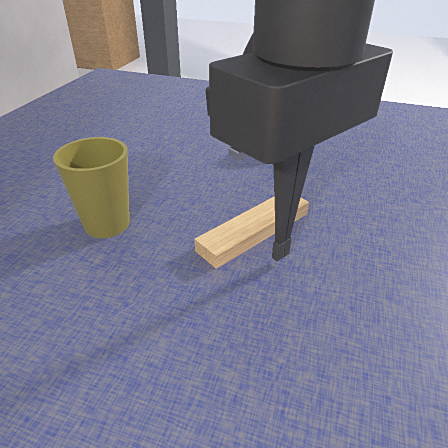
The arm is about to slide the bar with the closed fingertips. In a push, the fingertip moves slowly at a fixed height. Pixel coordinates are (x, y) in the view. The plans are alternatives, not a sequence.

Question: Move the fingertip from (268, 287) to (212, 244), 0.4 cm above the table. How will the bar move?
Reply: It slides, and turns clockwise by about 20° (seen from above).

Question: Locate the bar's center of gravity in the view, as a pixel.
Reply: (255, 225)

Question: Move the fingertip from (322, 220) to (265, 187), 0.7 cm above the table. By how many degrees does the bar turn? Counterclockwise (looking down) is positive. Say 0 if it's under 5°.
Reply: 40

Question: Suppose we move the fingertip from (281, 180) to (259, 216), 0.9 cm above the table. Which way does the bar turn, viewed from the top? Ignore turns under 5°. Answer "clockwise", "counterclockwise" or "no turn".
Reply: clockwise

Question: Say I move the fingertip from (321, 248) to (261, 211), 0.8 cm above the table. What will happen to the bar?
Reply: It slides, and turns counterclockwise by about 25° (seen from above).

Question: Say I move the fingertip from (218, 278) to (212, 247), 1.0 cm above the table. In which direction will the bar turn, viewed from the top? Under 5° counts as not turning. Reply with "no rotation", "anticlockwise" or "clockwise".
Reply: clockwise

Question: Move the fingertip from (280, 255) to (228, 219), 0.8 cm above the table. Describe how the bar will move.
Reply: It slides, and turns clockwise by about 35° (seen from above).

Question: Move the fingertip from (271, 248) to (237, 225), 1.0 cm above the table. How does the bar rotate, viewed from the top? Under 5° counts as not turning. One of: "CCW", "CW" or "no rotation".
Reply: CW

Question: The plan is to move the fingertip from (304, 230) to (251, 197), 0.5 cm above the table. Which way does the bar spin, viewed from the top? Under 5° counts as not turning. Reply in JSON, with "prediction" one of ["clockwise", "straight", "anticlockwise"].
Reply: {"prediction": "anticlockwise"}

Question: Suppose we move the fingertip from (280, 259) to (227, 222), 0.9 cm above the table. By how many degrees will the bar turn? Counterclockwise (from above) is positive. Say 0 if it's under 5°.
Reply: -33
